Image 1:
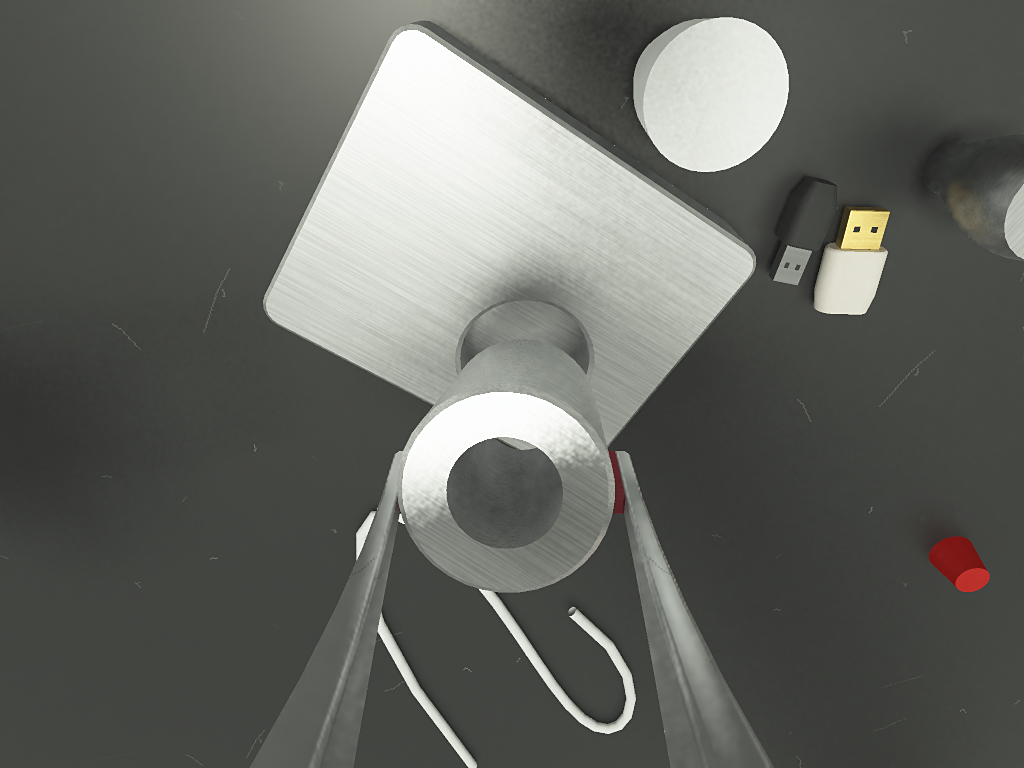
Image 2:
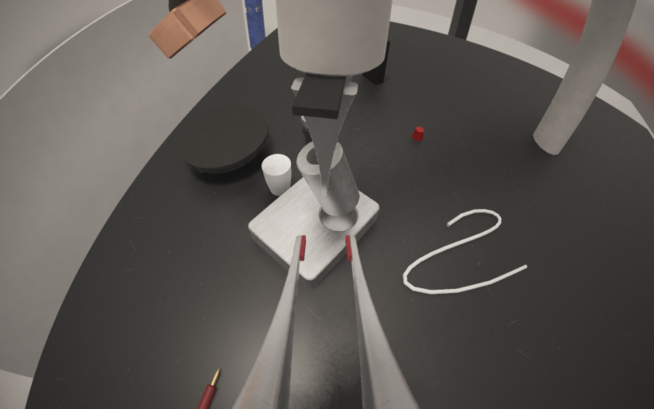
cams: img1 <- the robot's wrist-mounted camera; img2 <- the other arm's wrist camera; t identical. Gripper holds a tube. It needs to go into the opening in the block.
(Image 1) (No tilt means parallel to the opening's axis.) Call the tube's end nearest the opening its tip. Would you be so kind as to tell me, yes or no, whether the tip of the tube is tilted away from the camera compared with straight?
Yes

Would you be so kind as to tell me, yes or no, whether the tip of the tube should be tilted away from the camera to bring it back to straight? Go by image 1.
No

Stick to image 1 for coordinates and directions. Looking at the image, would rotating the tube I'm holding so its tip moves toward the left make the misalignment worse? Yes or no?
No

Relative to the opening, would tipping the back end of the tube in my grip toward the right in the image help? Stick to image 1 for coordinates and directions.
Yes

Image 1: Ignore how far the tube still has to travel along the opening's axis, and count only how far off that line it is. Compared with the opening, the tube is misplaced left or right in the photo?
Left

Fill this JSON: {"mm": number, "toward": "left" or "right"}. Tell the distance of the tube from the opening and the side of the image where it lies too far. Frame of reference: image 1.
{"mm": 1, "toward": "left"}
